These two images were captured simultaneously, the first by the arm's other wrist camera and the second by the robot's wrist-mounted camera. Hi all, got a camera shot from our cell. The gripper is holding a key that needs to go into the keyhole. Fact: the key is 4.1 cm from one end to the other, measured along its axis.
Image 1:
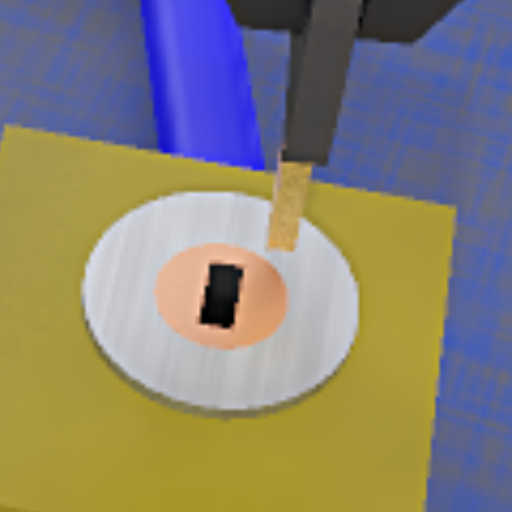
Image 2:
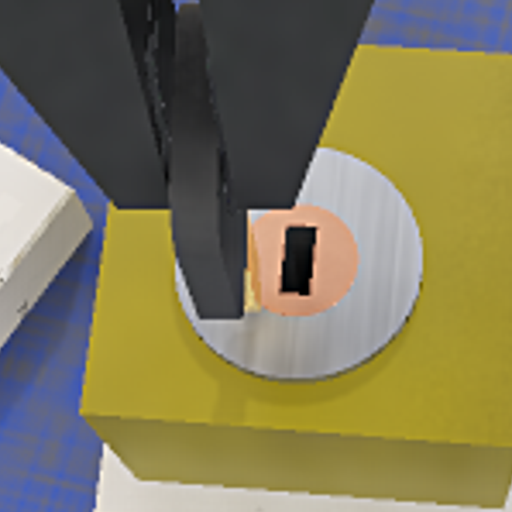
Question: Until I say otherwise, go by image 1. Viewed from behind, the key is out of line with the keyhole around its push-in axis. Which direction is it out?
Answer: Counterclockwise
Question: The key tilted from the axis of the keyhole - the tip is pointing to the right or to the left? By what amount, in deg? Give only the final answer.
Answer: 1.5 deg right
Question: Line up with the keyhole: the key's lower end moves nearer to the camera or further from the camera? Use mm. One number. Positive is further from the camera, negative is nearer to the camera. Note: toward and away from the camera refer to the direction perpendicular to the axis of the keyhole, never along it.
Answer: -6
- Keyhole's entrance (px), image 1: (221, 295)
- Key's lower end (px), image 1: (279, 242)
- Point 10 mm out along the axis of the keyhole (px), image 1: (234, 227)
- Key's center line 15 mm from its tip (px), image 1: (300, 132)
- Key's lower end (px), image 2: (248, 301)
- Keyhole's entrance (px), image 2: (298, 259)
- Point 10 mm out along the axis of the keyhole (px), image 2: (289, 220)
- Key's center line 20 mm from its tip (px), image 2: (227, 221)
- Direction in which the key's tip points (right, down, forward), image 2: [0.00, 0.21, 0.98]
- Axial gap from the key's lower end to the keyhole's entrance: 2 mm
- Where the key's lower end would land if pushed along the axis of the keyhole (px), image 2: (251, 309)
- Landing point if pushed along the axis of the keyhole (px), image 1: (275, 257)
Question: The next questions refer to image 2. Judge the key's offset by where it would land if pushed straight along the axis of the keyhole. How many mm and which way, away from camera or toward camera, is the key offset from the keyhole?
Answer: 4 mm toward the camera.
